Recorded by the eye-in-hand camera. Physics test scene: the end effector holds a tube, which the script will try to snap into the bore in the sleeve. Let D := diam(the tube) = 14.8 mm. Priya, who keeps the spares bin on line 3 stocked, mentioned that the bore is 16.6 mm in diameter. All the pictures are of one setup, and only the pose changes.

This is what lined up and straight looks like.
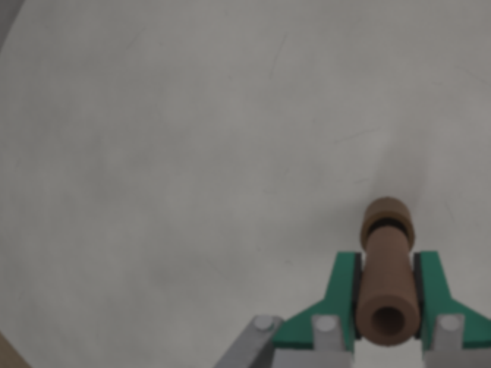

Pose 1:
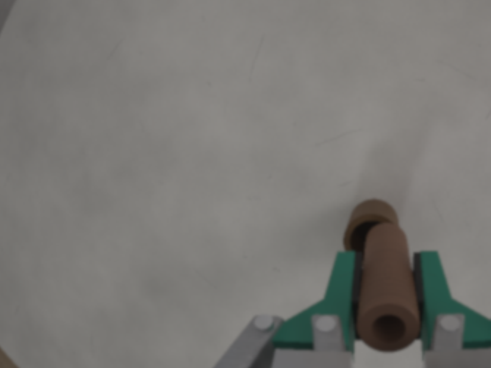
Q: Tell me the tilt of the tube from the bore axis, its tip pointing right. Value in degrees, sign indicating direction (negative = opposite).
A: -1

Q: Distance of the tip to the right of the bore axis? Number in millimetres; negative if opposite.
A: 5.4

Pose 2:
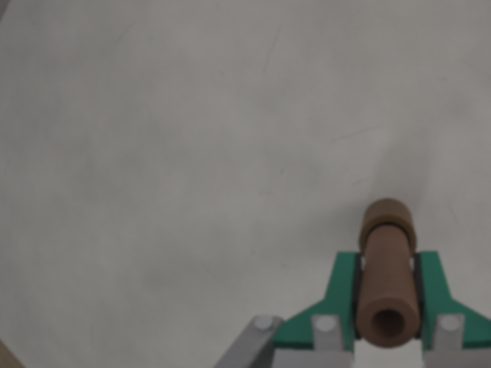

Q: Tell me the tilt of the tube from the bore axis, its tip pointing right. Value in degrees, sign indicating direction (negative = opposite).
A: 0

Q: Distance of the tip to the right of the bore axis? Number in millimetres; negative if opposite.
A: -0.1
